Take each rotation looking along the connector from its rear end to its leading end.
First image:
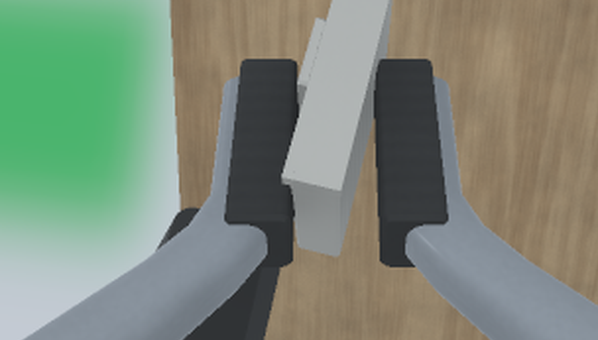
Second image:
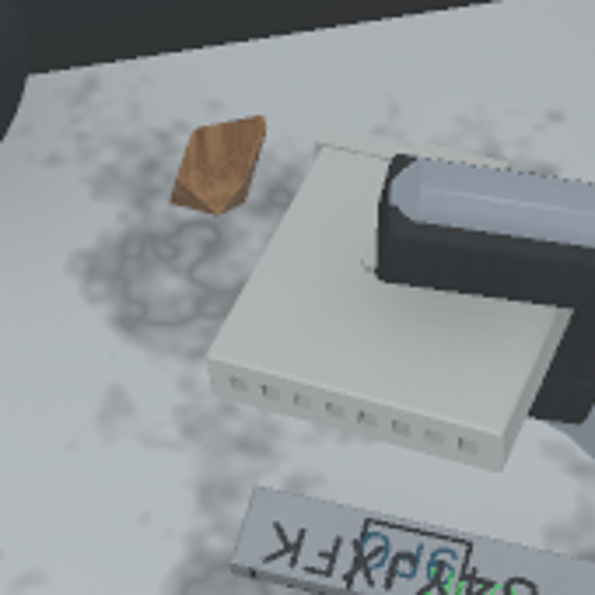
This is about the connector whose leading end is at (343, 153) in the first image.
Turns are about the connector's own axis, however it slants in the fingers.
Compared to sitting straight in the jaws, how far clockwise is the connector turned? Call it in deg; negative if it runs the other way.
14
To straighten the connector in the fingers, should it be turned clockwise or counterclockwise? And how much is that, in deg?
Counterclockwise, 14°
